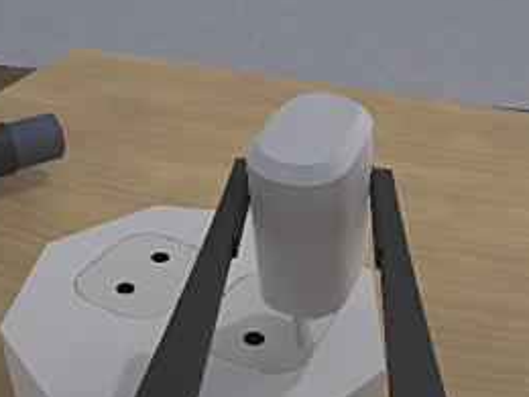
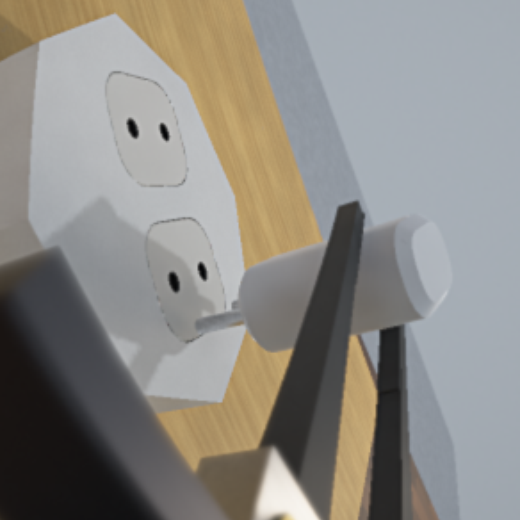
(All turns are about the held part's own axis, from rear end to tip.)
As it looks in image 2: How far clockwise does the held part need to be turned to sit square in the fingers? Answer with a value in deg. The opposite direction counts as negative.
-18

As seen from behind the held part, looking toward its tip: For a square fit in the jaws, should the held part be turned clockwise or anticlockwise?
Anticlockwise

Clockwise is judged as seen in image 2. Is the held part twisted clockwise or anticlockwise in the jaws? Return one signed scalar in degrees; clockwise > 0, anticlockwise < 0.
+18

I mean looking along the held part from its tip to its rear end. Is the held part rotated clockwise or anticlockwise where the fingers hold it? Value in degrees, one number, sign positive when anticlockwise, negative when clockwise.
+18
